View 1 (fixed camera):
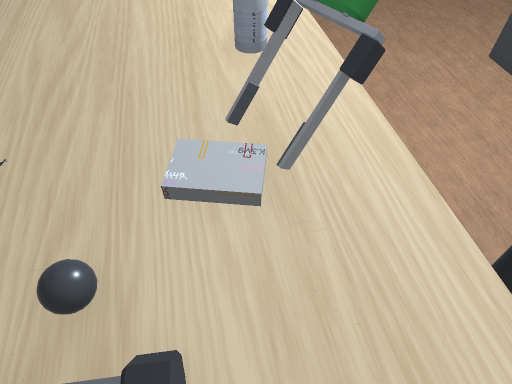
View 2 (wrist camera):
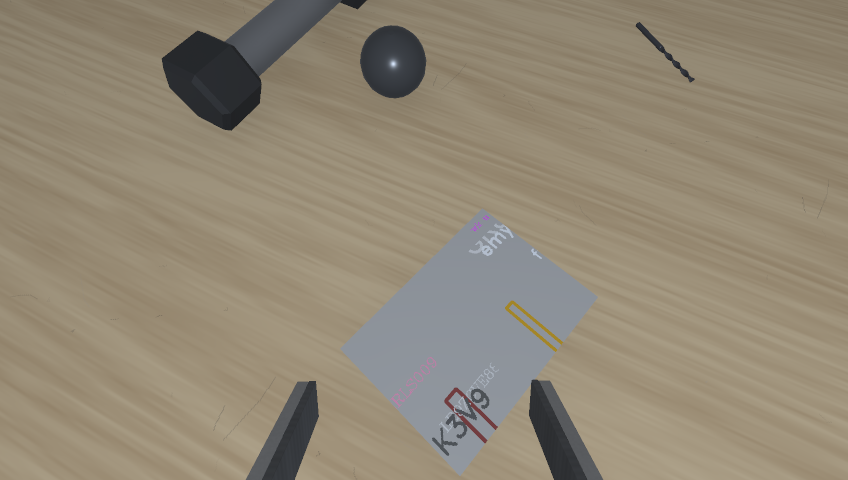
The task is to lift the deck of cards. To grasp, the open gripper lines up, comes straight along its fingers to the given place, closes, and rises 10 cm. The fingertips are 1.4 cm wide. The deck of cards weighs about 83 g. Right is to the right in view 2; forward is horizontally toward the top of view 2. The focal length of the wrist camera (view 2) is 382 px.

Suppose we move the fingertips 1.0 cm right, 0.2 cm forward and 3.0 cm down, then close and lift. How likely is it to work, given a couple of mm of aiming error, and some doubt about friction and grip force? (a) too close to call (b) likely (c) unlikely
c

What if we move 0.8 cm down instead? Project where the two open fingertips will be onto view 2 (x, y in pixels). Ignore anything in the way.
(323, 399) and (524, 398)

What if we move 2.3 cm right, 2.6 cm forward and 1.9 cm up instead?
(386, 303) and (608, 302)
